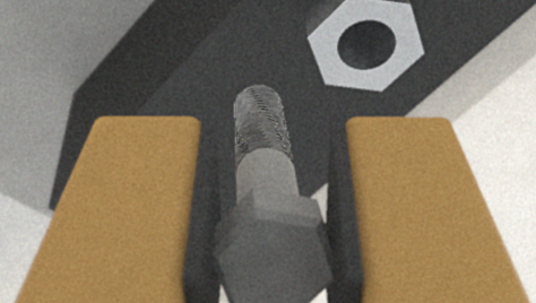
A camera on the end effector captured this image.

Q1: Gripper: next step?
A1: Tilt the gripped bolt's rear end 3 degrees left and 17 degrees away from the camera, pivoting on its tip. Move the gripped bolt 14.4 mm right and 1.3 mm toward the camera. Then guide it straight in.
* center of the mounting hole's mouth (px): (366, 45)
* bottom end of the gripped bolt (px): (258, 107)
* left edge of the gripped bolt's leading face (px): (234, 111)
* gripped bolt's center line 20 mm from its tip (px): (265, 174)
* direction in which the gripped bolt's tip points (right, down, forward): [-0.06, -0.38, 0.92]
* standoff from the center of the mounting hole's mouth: 7.5 mm
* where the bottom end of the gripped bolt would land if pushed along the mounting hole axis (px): (256, 71)
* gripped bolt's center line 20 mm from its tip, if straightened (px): (265, 224)
